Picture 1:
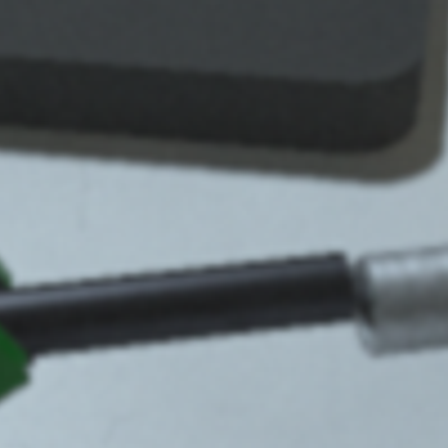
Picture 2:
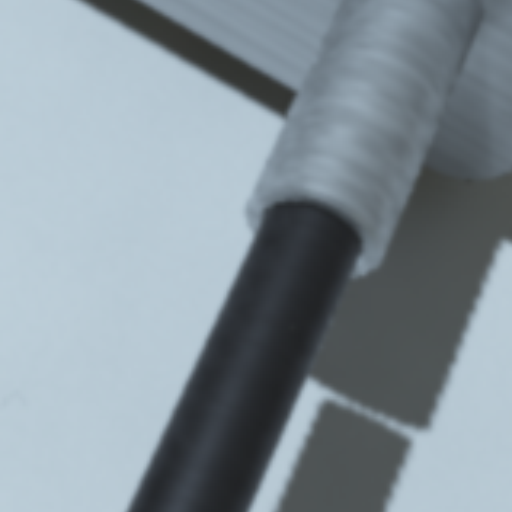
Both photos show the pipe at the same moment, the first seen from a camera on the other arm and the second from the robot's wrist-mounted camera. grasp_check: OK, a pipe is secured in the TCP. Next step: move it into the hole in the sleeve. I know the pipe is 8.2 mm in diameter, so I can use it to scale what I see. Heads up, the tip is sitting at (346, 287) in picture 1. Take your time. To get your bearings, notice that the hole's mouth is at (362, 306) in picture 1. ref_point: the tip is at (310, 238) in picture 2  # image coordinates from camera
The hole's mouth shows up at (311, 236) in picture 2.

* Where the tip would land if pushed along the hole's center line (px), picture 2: (319, 219)
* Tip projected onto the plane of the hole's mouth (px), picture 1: (363, 285)
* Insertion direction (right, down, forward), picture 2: [0.40, -0.81, 0.42]
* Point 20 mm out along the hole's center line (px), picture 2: (220, 443)
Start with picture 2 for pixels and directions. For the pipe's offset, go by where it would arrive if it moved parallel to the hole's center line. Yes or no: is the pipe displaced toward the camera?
Yes
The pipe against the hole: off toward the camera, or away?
toward the camera
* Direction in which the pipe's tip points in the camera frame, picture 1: [0.99, -0.11, 0.05]
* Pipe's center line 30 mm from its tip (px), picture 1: (78, 316)
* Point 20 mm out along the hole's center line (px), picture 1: (186, 327)
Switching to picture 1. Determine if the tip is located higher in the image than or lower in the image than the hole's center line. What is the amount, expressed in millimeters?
Higher, 2.4 mm
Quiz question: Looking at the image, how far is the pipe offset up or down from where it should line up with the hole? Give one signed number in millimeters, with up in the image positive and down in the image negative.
+2.4 mm
